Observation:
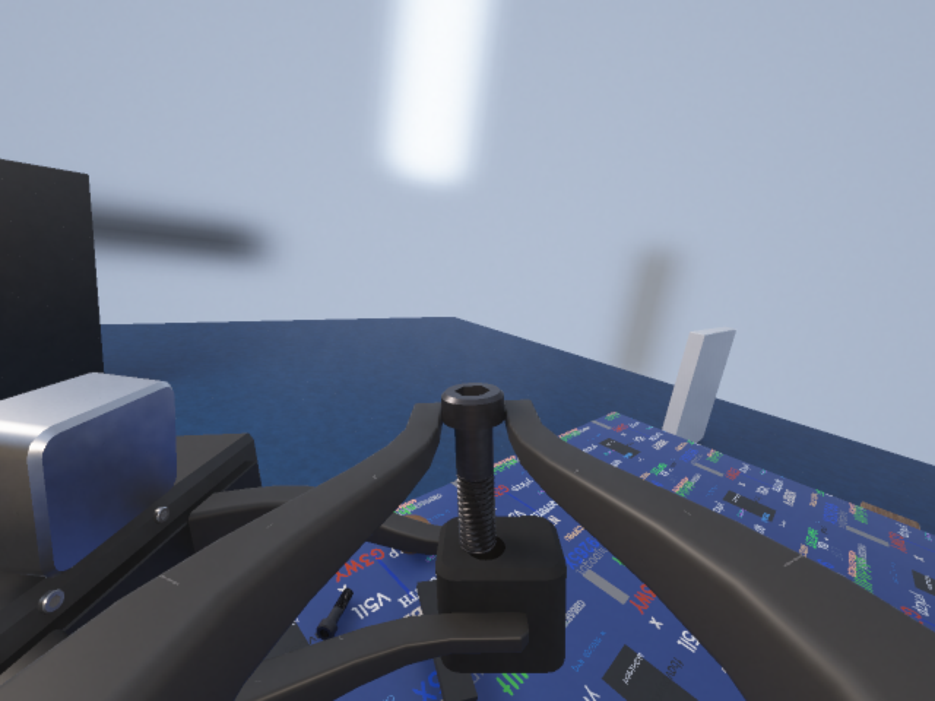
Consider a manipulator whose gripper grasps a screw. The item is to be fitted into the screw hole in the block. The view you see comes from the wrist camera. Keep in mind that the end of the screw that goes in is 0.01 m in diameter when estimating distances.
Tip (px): [477, 542]
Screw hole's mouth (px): [485, 546]
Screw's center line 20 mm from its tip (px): [475, 474]
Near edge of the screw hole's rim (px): [486, 560]
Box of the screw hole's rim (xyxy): [466, 534, 505, 560]
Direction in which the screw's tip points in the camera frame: [0.04, 0.98, 0.20]
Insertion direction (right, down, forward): [0.04, 0.98, 0.20]
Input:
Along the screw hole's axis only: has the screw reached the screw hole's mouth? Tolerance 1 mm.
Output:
Yes
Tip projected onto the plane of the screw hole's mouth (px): [477, 543]
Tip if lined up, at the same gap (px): [485, 546]
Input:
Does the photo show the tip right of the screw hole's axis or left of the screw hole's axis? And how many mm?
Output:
2.1 mm left
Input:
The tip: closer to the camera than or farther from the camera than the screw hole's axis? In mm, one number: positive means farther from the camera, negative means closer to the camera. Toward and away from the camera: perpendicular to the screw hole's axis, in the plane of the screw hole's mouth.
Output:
1.3
